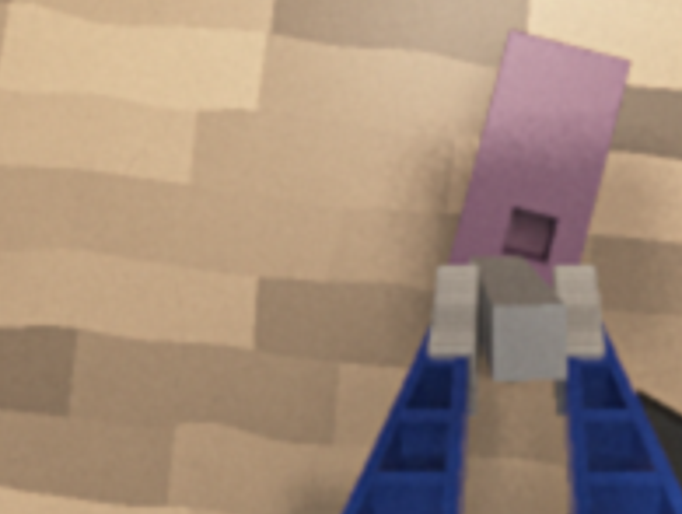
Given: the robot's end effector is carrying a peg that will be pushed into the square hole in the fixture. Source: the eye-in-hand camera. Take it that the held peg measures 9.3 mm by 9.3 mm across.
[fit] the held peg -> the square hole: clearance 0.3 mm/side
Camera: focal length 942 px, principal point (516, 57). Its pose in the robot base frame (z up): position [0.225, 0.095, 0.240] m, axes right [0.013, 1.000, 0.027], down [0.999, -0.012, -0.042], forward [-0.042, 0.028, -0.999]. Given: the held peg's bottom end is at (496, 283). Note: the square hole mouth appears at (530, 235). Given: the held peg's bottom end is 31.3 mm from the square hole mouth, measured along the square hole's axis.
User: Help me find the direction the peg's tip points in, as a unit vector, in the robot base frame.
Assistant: [0.04, -0.08, -1.00]
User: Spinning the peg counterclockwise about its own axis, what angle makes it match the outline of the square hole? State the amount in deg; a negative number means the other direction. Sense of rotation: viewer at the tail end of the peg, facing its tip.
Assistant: -15
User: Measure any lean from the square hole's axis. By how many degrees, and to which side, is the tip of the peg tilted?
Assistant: 5° to the left
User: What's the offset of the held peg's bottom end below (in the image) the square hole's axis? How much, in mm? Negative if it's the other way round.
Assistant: 3.8
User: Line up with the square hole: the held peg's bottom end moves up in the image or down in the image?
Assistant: Up
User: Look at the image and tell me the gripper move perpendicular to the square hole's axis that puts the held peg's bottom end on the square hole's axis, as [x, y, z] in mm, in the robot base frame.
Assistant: [-3.7, 7.4, 0.0]
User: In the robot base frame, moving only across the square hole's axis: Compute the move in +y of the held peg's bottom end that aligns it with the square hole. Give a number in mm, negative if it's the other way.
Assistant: 7.4
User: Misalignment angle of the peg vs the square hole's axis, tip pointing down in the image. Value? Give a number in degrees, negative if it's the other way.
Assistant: 3
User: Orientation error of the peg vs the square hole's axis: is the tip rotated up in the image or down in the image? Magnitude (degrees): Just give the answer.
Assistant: 3° down
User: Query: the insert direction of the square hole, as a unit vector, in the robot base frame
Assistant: [0.00, 0.00, -1.00]
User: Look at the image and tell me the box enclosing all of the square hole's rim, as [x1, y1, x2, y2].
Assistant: [501, 207, 558, 264]
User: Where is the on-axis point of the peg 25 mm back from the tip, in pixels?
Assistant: (510, 307)
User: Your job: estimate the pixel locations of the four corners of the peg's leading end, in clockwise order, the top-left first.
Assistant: (470, 257), (521, 256), (522, 308), (470, 309)
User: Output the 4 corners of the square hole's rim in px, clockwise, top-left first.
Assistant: (513, 207), (558, 218), (546, 264), (501, 252)
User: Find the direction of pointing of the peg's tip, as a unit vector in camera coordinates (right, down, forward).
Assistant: [-0.11, 0.09, 0.99]
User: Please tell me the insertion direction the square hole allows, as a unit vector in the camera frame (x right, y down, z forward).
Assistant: [-0.03, 0.04, 1.00]
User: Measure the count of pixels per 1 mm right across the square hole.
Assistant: 4.7
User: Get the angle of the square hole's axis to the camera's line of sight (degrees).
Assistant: 9
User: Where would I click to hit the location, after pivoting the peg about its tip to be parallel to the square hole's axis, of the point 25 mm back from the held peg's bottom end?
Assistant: (497, 315)
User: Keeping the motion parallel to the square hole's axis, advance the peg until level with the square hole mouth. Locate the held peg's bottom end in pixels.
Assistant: (495, 254)
